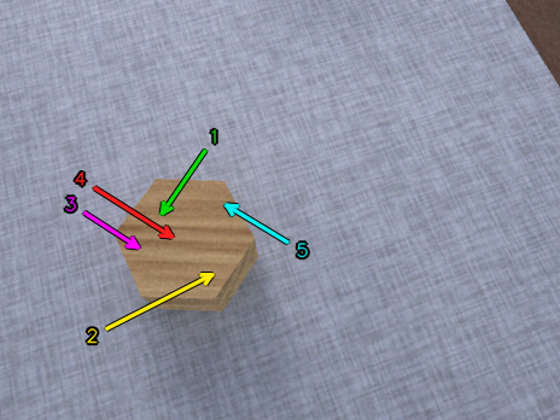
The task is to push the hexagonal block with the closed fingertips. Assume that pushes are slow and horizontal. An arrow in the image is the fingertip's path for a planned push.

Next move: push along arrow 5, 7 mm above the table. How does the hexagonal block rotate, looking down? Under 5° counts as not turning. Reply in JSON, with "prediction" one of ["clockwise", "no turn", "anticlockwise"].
{"prediction": "anticlockwise"}
